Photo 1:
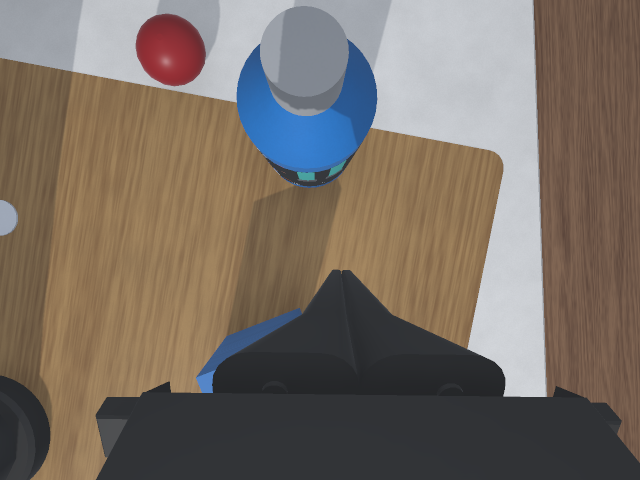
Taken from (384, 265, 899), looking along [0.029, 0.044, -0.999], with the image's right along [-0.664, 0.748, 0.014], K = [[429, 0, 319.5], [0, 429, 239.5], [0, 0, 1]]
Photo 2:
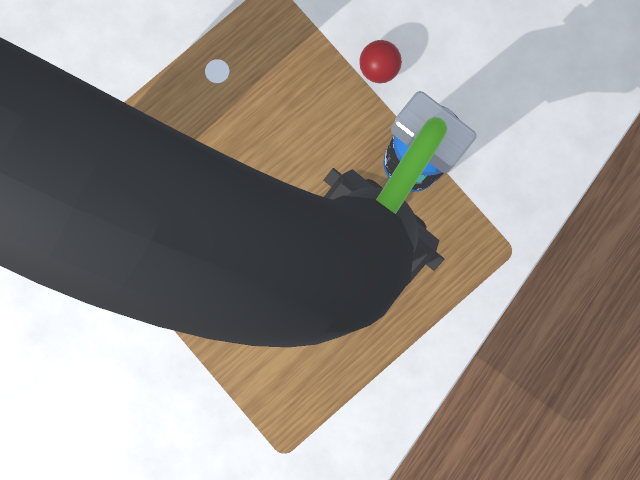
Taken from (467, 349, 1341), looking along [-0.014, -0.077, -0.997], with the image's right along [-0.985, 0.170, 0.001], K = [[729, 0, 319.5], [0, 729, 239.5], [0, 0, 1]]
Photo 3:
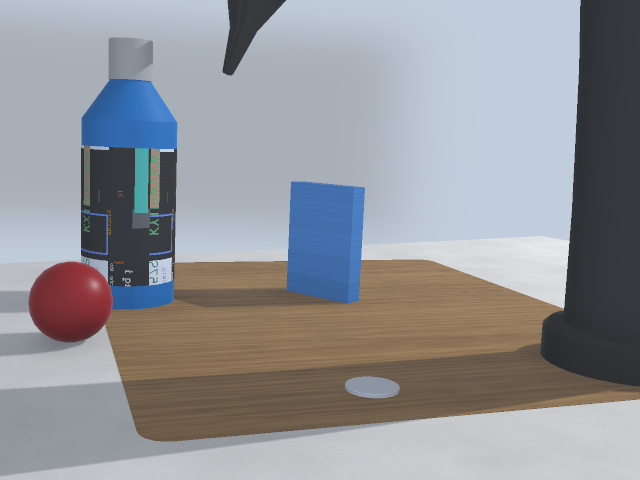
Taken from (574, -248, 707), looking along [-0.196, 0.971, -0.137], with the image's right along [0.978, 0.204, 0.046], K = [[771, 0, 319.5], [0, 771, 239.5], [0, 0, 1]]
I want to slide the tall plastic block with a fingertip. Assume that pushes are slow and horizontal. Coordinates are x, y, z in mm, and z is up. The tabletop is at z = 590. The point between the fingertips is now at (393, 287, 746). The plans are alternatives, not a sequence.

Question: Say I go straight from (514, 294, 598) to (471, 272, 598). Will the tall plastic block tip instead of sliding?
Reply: No

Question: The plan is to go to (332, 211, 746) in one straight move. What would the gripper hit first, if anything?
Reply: The bottle

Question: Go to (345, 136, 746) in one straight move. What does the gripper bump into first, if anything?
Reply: Nothing
